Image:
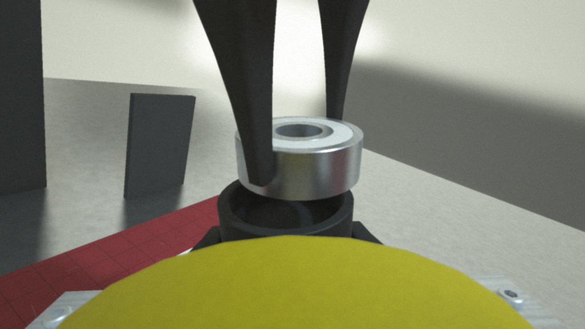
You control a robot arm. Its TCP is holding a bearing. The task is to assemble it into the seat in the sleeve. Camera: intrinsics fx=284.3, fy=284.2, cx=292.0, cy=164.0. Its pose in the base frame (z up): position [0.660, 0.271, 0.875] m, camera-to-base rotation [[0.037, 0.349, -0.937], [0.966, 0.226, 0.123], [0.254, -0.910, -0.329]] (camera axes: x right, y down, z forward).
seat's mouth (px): (285, 194)
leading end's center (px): (298, 170)
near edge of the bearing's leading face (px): (300, 200)
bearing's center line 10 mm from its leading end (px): (298, 144)
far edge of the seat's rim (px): (286, 171)
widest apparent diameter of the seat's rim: 114 px
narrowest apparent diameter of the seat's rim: 56 px
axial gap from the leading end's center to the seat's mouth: 11.9 mm
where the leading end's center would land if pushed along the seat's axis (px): (298, 198)
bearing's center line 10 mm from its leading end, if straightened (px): (298, 144)

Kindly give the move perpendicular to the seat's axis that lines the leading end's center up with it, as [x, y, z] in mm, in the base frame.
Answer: [-3.7, -4.9, -1.2]

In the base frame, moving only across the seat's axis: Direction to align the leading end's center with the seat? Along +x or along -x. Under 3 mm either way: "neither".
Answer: -x

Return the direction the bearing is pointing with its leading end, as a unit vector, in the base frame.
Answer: [-0.04, 0.26, -0.96]

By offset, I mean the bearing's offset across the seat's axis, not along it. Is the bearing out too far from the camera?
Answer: No

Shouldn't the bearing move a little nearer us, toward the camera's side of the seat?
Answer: No
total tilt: 1 deg
